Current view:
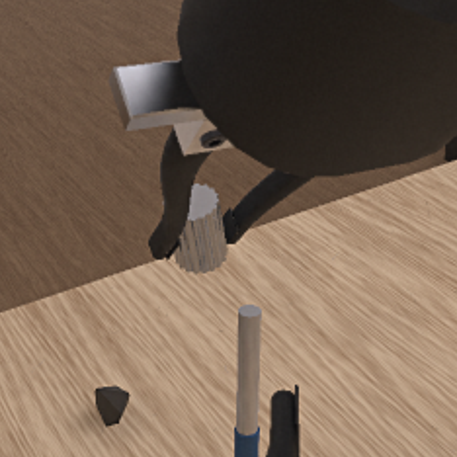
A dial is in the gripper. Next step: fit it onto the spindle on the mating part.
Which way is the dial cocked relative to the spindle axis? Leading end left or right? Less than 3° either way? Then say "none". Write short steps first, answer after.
Leading end at (201, 255)
20 mm back along its center line: (192, 209)
If it were straight, that would be at (201, 198)
The difference has a component of 8.0 px left
At about 3.24 px/mm, that's 8.0 / 3.24 = 2.5 mm
Its rear end leans asin(2.5 / 20) = 7° that way, so its leading end points right
Answer: Right
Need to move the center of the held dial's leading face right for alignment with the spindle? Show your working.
Leading end at (201, 255), spindle at (249, 310)
Gap along the axis ≈ 3.9 mm
Pushed straight on, it lands at (201, 265)
Its miss has a component of 48.1 px left
Scale that way ≈ 3.18 px/mm
Offset = 48.1 / 3.18 = 15.1 mm
Answer: Yes
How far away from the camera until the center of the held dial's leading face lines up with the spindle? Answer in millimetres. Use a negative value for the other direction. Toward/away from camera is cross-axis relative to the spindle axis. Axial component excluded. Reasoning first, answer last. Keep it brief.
Leading end at (201, 255), spindle at (249, 310)
Gap along the axis ≈ 3.9 mm
Pushed straight on, it lands at (201, 265)
Its miss has a component of 44.7 px away from the camera
Scale that way ≈ 1.6 px/mm
Offset = 44.7 / 1.6 = 27.9 mm
Answer: -27.9
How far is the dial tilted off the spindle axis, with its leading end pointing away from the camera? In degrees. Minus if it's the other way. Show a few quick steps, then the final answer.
If it were straight, the dial would be seen about 62° from end-on
It's seen about 46° from end-on
Its rear end leans 62 - 46 = 16° toward the camera, so its leading end points away from the camera
Answer: 16
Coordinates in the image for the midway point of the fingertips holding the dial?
(192, 242)
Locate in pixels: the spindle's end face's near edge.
(250, 316)
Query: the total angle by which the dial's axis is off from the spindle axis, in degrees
18
